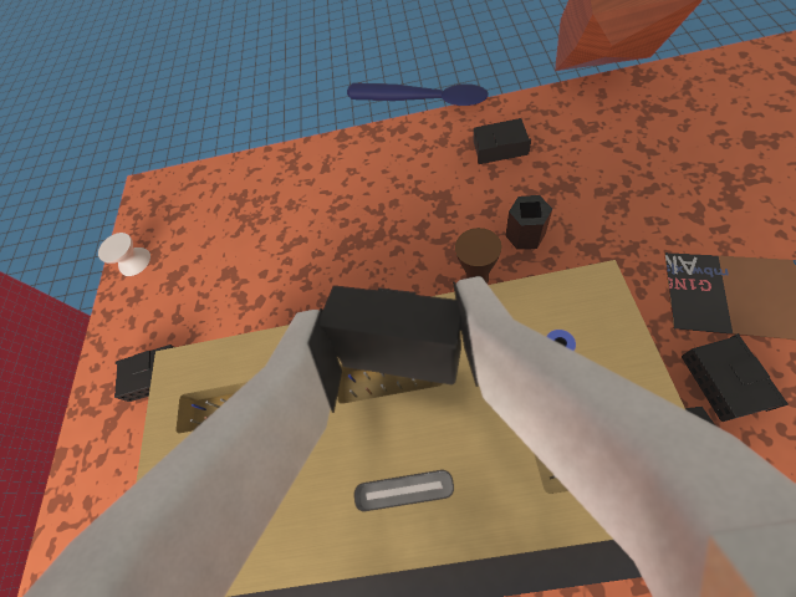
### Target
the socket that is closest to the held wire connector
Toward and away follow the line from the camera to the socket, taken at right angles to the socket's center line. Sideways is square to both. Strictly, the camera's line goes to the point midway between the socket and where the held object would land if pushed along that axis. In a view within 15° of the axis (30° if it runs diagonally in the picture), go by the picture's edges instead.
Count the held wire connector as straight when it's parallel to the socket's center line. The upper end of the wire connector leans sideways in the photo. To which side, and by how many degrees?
Right, 6°
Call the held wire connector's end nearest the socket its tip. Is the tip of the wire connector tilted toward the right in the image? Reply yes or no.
no
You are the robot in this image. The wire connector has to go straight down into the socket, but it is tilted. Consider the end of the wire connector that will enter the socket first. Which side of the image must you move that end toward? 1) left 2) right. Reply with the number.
2
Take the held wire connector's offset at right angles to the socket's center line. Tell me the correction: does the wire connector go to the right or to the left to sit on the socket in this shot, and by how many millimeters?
To the left, 7.2 millimeters
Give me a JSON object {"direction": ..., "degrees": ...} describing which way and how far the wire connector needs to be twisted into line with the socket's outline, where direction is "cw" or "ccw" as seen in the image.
{"direction": "ccw", "degrees": 20}
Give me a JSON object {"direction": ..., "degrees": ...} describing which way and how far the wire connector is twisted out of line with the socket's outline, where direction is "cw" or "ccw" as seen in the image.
{"direction": "cw", "degrees": 20}
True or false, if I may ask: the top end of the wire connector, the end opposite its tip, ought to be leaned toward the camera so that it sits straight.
True
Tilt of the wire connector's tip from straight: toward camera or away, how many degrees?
Toward, 8°
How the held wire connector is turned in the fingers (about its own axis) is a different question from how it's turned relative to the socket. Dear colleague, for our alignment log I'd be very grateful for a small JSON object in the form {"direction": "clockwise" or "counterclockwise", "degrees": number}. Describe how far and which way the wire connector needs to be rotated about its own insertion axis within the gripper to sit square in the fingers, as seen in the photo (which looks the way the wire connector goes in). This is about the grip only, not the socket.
{"direction": "counterclockwise", "degrees": 20}
